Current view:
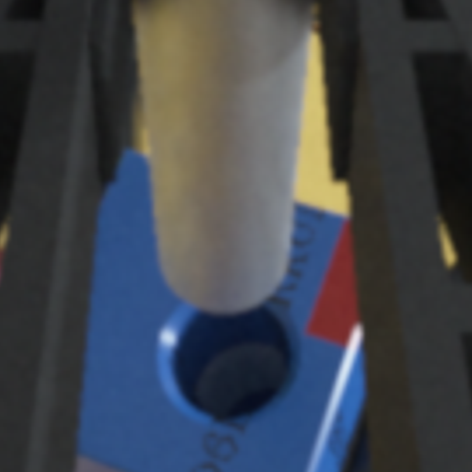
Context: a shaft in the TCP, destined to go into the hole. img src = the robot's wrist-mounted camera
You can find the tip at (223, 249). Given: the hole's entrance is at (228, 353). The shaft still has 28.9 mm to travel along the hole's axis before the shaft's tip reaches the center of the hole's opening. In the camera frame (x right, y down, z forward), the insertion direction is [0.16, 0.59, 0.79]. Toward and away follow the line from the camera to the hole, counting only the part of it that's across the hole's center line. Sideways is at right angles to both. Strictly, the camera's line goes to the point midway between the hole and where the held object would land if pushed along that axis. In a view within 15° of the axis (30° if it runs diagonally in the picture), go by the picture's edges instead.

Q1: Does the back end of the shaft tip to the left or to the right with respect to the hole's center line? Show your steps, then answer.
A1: Tip at (223, 249)
50 mm back along its center line: (223, 28)
If it were straight, that would be at (137, 31)
The difference has a component of 79.3 px to the right
At about 11.09 px/mm, that's 79.3 / 11.09 = 7.2 mm
Its back end leans asin(7.2 / 50) = 8° that way, so its tip points to the left
Final answer: right
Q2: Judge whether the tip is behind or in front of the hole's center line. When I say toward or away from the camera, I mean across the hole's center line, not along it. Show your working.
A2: Tip at (223, 249), hole at (228, 353)
Gap along the axis ≈ 28.9 mm
Pushed straight in, it lands at (256, 332)
Its miss has a component of 7.4 px away from the viewer
Scale that way ≈ 7.12 px/mm
Offset = 7.4 / 7.12 = 1.0 mm
Final answer: behind
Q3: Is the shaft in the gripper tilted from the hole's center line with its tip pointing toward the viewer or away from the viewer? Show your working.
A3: Tip at (223, 249)
50 mm back along its center line: (223, 28)
If it were straight, that would be at (137, 31)
The difference has a component of 28.3 px toward the viewer
At about 9.25 px/mm, that's 28.3 / 9.25 = 3.1 mm
Its back end leans asin(3.1 / 50) = 4° that way, so its tip points away from the viewer
Final answer: away
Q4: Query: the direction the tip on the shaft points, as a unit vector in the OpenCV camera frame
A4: [0.00, 0.60, 0.80]
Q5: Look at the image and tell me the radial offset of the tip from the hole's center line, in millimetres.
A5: 4.7 mm
